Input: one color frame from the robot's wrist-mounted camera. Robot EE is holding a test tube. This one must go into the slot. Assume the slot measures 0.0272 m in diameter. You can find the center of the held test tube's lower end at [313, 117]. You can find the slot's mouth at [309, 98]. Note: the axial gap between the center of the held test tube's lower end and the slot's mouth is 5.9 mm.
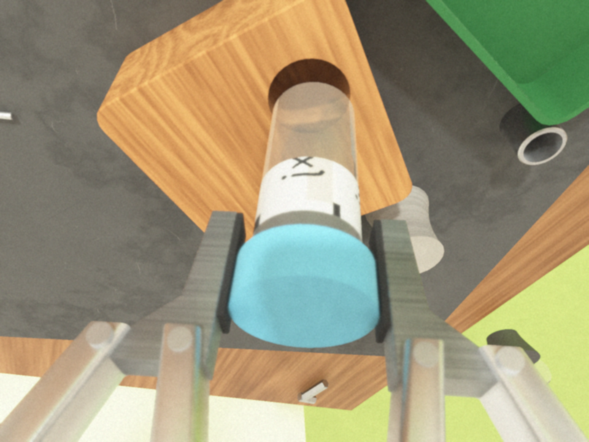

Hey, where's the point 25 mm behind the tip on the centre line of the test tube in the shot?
[310, 169]

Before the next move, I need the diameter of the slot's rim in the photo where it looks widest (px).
83

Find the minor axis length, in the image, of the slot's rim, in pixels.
74

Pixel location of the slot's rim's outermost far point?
[314, 132]

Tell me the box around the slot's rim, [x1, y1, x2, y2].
[268, 58, 350, 133]

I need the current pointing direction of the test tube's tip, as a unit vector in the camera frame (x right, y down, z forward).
[0.06, -0.76, 0.65]

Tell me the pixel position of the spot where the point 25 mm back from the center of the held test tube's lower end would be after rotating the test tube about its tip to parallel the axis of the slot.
[320, 166]

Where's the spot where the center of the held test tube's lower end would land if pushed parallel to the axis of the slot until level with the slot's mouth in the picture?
[312, 107]

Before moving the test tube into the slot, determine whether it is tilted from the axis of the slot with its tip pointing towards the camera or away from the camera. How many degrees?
1.8° towards

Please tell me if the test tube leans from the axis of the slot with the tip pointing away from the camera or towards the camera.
Towards

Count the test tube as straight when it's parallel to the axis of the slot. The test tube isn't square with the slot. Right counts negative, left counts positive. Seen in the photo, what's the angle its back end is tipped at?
6.6°

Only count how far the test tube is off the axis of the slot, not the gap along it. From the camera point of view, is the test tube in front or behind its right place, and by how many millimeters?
Behind, 3.5 mm
